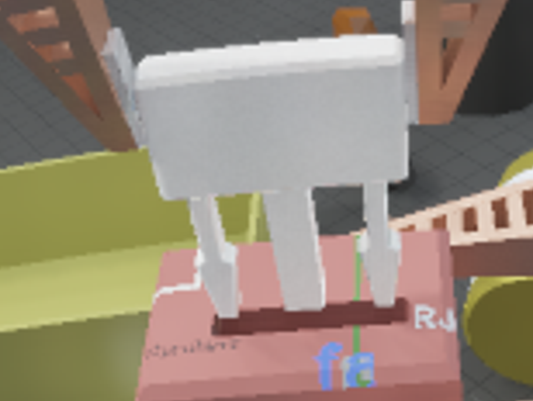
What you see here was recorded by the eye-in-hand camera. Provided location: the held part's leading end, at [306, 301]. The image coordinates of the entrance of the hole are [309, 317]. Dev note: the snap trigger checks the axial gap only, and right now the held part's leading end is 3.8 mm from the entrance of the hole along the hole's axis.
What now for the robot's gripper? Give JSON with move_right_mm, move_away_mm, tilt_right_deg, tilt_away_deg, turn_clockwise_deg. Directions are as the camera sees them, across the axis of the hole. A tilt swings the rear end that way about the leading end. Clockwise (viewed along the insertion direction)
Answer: {"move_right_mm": 0.0, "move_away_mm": 0.0, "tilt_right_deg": 0, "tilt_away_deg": 0, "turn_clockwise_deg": 0}

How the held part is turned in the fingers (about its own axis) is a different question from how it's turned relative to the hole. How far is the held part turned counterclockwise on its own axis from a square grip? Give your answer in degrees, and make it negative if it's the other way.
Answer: 0

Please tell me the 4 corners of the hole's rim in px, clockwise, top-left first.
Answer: [213, 312], [409, 297], [410, 322], [210, 338]

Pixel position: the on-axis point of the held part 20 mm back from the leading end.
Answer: [290, 211]

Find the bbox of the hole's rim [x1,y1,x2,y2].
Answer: [210, 297, 410, 338]

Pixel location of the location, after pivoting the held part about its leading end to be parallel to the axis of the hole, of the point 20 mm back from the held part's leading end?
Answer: [290, 211]

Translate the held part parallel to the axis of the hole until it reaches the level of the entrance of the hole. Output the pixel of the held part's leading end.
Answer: [309, 317]
